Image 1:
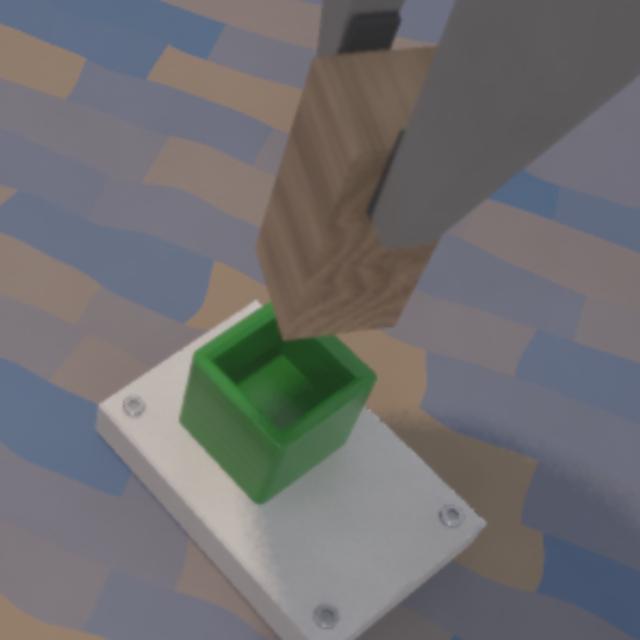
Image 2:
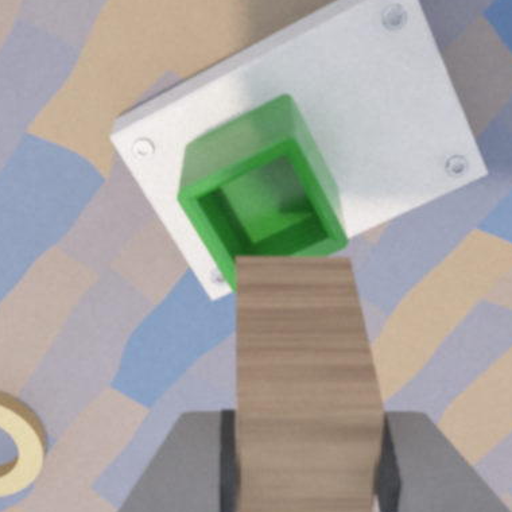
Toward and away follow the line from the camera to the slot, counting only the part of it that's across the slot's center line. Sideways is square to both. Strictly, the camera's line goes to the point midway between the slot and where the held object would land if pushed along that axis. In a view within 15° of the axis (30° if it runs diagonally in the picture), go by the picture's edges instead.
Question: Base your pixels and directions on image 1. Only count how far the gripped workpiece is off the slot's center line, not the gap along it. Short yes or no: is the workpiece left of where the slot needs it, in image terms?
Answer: No

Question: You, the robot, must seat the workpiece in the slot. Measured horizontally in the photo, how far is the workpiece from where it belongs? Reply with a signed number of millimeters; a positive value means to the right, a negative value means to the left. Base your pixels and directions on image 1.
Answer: +1.6 mm

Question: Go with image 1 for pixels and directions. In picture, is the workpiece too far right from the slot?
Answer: Yes

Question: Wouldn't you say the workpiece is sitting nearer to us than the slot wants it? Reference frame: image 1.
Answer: Yes

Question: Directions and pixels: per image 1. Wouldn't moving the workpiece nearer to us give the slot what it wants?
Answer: No

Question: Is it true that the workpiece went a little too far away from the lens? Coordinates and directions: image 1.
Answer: No

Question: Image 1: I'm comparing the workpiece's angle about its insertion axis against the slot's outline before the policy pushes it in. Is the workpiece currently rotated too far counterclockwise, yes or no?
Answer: No.

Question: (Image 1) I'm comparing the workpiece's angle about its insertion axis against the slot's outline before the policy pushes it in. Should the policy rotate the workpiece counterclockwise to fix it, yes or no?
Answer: Yes.
